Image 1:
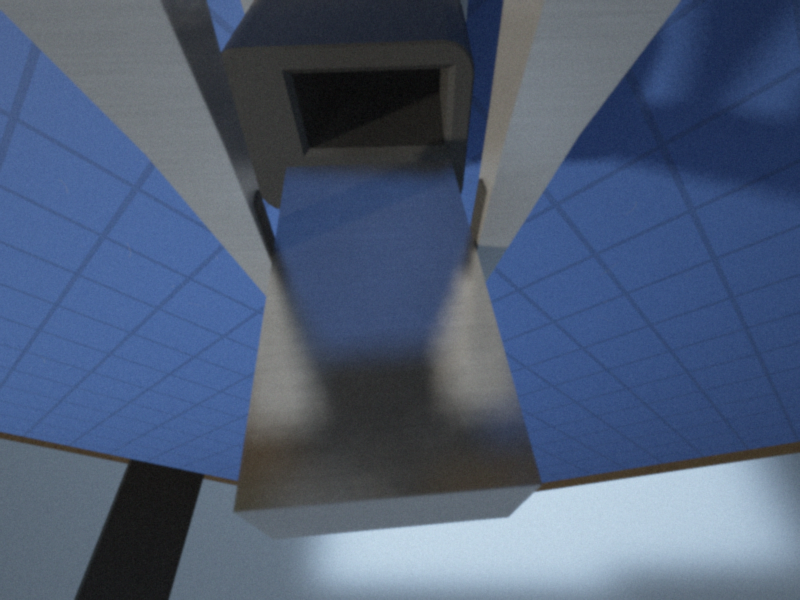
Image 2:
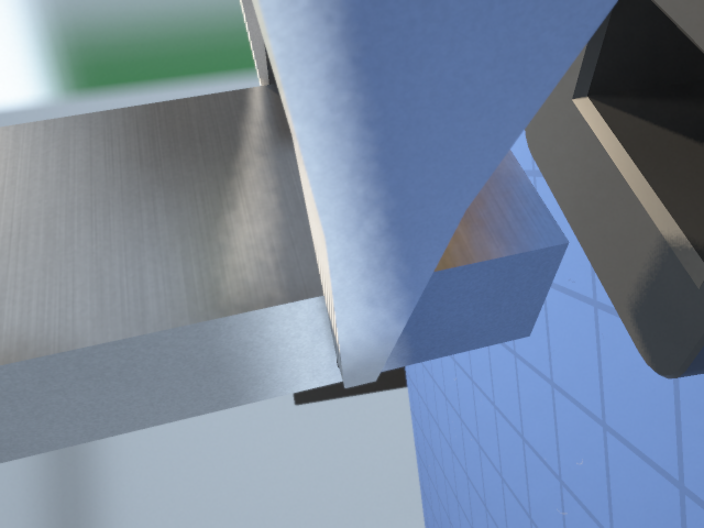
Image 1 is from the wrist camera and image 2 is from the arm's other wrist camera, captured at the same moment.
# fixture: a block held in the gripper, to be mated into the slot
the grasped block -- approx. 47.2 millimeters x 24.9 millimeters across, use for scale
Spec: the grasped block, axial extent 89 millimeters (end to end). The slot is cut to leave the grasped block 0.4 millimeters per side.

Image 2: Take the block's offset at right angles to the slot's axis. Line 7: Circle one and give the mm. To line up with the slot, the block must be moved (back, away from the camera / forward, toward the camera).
Forward, toward the camera, 8.4 mm
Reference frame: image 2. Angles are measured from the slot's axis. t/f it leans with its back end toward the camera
true
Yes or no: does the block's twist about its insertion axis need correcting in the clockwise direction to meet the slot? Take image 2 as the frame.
No
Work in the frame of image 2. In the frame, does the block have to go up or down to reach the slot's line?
It has to go up in the frame.
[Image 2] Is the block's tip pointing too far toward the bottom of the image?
No
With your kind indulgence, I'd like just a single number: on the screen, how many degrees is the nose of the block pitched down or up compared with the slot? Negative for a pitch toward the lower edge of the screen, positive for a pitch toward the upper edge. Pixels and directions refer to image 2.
+2.7°
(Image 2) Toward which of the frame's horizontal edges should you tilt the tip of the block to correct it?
Toward the bottom edge
